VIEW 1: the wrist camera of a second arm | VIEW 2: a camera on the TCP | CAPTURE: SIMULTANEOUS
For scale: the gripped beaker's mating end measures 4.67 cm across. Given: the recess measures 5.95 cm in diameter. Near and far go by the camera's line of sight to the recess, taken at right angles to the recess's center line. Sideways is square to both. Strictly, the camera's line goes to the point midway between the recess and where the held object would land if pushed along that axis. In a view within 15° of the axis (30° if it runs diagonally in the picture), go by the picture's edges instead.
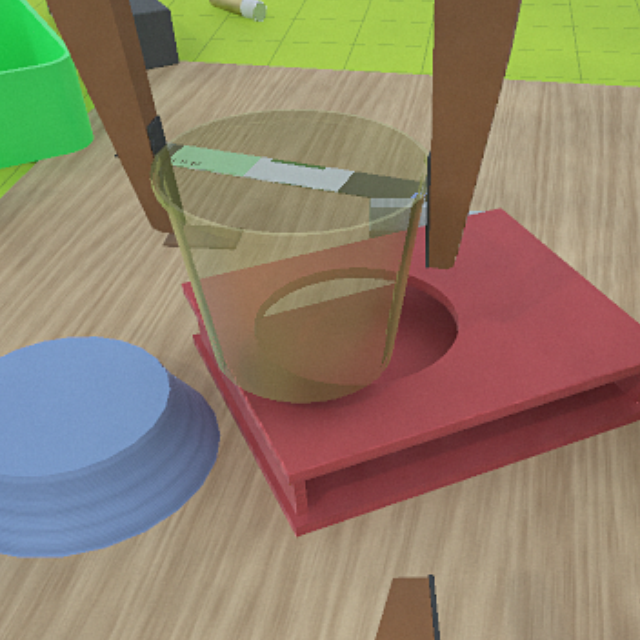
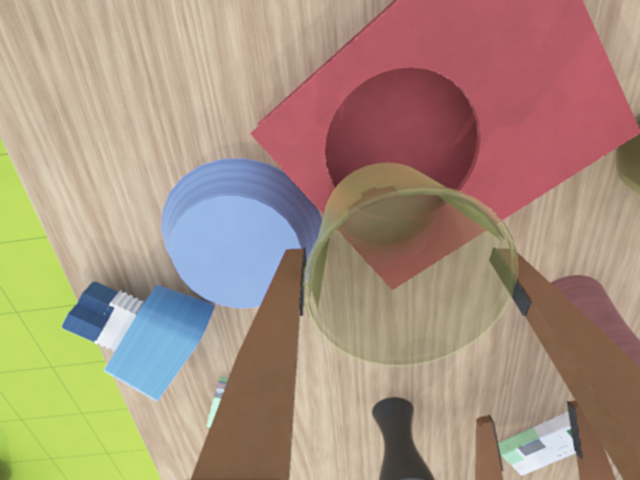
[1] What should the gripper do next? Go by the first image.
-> Move the gripped beaker 14.8 mm right and 21.9 mm farther from the camera. Then push it straight in.
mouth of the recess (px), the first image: [356, 321]
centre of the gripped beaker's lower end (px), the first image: [304, 346]
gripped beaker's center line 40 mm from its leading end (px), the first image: [295, 196]
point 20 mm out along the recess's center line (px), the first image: [354, 257]
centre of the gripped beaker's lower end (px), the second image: [382, 219]
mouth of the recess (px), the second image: [402, 151]
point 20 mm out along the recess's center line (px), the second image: [413, 167]
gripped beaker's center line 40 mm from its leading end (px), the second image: [404, 275]
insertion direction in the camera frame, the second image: [0.00, -0.46, 0.89]
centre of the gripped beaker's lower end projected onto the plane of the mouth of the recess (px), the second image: [379, 212]
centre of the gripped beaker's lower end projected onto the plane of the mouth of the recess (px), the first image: [306, 369]
